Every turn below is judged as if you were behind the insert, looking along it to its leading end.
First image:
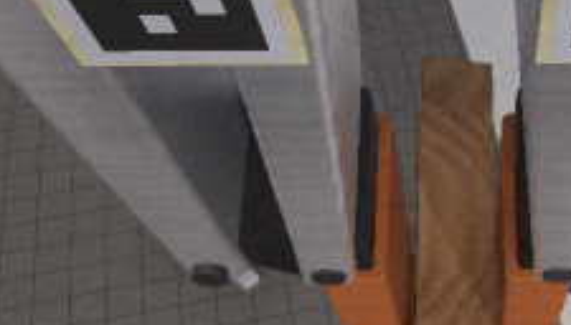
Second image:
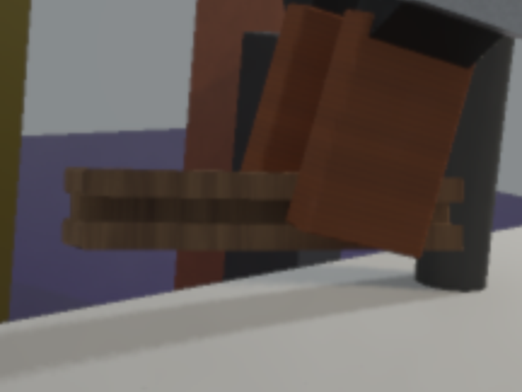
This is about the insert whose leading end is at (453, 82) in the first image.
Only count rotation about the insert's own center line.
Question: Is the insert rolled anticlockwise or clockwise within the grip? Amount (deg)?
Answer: clockwise, 9 deg

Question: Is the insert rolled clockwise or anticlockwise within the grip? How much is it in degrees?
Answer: clockwise, 9 deg
